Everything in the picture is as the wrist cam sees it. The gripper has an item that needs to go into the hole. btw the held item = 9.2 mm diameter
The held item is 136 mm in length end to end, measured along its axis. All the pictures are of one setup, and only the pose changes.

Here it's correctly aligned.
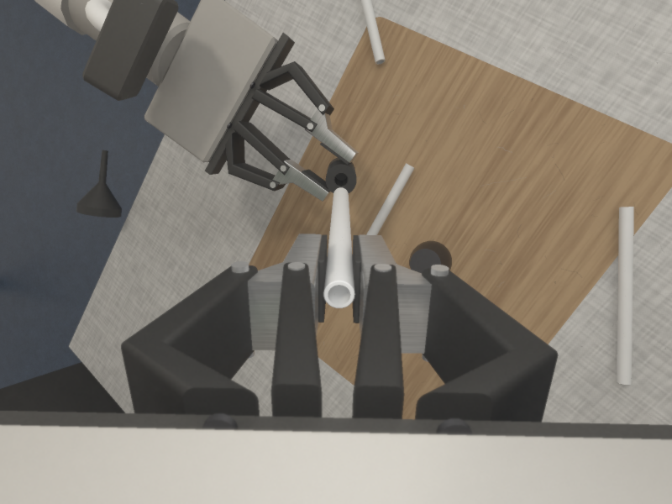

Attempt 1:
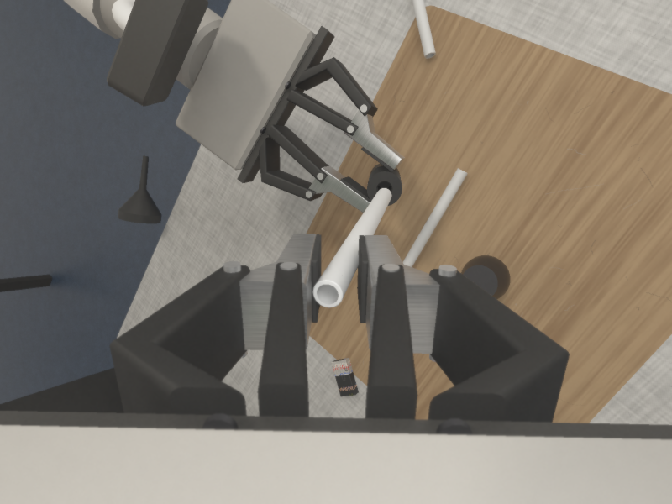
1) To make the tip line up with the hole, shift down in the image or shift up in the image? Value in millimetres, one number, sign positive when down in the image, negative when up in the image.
0.0
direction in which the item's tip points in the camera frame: [0.23, -0.34, 0.91]
